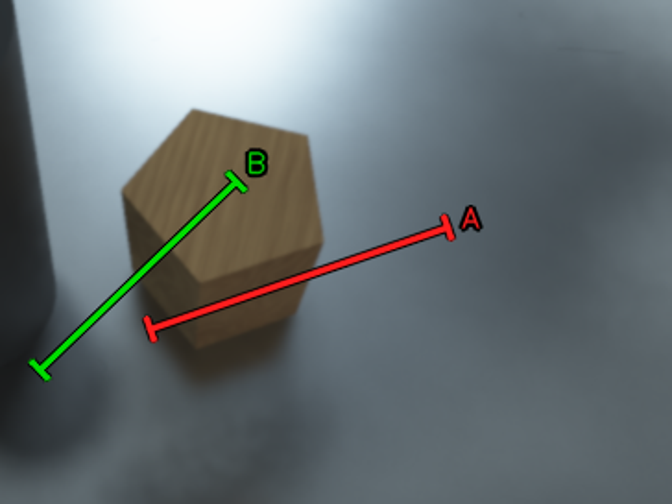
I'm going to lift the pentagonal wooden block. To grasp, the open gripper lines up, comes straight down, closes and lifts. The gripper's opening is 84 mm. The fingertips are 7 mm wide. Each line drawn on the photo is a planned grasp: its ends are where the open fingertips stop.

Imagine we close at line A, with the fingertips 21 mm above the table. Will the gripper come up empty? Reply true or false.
true
